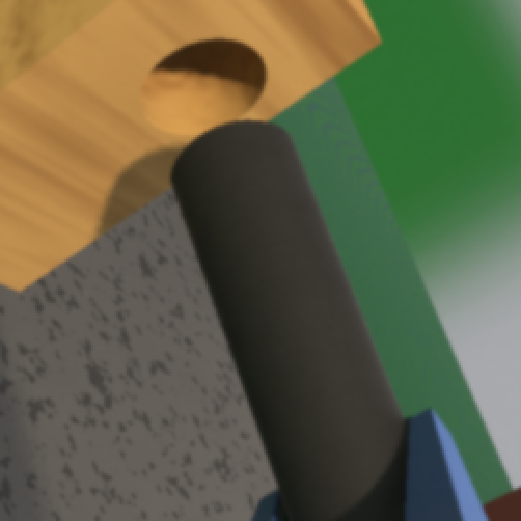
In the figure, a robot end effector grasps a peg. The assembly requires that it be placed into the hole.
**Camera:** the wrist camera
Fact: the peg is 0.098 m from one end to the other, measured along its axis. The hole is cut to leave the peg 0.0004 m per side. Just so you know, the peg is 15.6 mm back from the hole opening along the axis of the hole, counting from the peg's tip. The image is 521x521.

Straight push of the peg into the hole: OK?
Yes. It's lined up and straight, so push it straight in.
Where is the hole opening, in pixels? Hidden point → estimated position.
[204, 89]
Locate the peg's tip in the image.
[231, 160]
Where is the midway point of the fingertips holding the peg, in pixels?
[352, 460]
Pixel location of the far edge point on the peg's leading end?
[243, 191]
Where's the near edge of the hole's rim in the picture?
[187, 44]
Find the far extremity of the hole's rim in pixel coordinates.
[219, 128]
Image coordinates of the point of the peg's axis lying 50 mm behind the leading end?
[325, 410]
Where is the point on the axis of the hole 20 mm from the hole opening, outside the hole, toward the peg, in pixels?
[239, 179]
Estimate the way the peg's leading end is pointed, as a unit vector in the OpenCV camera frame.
[-0.33, -0.89, 0.30]
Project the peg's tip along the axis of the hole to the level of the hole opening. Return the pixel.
[204, 90]
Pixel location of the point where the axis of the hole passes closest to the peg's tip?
[231, 159]
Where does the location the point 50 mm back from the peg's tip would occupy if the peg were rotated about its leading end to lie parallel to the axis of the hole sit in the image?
[327, 409]
